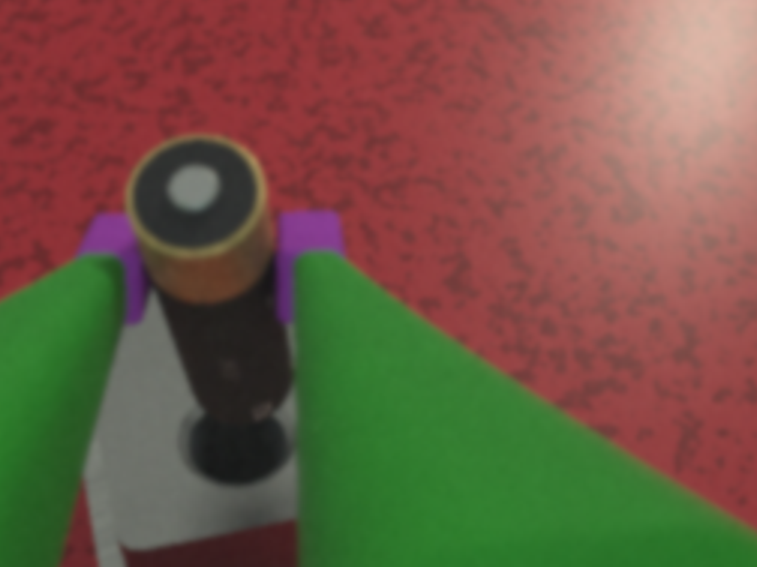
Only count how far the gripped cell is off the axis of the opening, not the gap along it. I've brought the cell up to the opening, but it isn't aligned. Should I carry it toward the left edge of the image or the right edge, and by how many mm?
The left edge, 1.6 mm
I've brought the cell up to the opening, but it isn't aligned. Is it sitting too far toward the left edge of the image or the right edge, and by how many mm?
The right edge, 1.6 mm
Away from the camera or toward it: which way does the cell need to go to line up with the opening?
away
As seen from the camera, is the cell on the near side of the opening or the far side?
near
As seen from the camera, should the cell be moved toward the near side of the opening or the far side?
far
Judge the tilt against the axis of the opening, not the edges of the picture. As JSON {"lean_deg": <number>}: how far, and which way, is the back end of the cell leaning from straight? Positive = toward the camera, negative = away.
{"lean_deg": 13}
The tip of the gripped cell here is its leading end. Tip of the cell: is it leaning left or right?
Right.
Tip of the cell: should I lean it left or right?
Left.
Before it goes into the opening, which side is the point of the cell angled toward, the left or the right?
It's angled toward the right.
